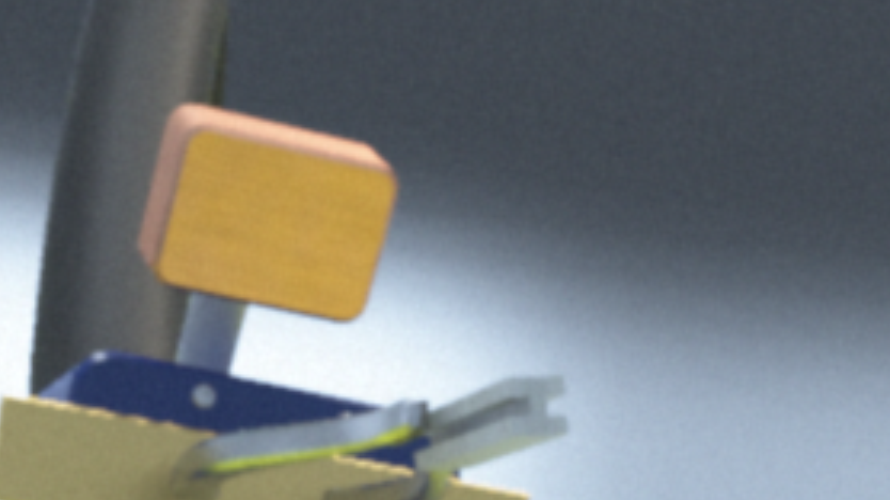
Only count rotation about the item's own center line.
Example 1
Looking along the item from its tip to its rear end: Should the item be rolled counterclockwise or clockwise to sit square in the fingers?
clockwise

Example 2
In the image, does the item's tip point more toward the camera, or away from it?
toward

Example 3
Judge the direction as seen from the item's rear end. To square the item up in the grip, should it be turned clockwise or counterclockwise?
counterclockwise

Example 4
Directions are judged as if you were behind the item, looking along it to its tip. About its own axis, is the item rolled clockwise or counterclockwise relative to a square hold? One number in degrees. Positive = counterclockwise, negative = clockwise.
-13
